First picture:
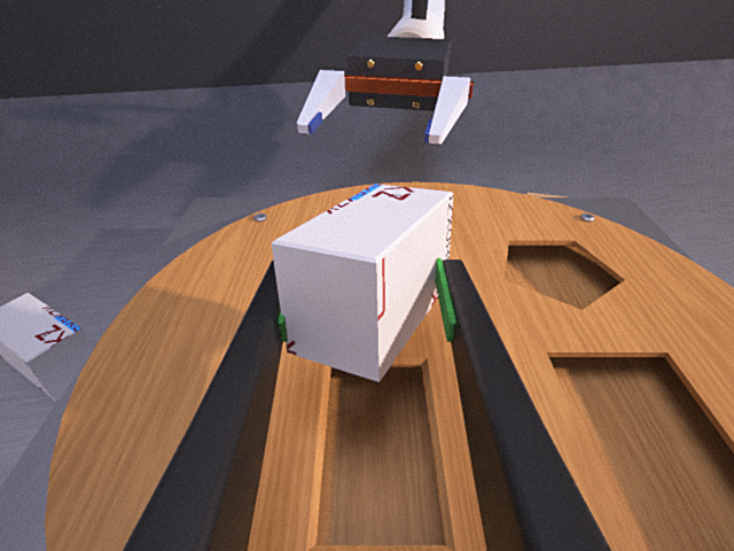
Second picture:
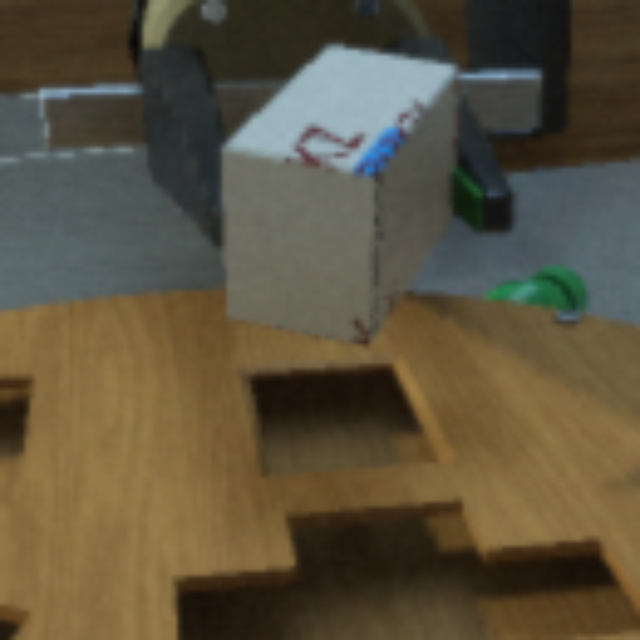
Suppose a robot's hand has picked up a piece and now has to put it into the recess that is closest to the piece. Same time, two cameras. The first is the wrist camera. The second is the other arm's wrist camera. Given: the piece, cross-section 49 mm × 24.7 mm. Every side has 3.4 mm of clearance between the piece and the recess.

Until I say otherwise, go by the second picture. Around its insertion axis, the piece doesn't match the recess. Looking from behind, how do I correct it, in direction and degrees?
Counter-clockwise by 26.7°
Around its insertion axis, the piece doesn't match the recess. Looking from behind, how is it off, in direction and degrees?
Clockwise by 26.7°
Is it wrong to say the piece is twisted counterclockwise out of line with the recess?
Yes
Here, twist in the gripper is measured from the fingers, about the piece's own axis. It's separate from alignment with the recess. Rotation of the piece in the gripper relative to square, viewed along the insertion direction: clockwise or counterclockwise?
Clockwise
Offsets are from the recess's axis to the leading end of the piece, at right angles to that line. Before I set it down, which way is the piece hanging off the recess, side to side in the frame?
Right
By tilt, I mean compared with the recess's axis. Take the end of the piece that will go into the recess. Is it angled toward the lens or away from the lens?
Away from the lens
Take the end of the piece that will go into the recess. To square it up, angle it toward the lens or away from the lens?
Toward the lens
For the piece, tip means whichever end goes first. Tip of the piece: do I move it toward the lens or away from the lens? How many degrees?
Toward the lens, 10.9°
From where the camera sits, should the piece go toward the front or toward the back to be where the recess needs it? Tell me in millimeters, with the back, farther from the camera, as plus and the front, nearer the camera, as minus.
+16.5 mm
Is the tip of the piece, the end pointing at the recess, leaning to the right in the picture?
No
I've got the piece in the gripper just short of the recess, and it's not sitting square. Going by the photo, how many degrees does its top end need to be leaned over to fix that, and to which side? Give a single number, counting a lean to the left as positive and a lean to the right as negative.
3.0°
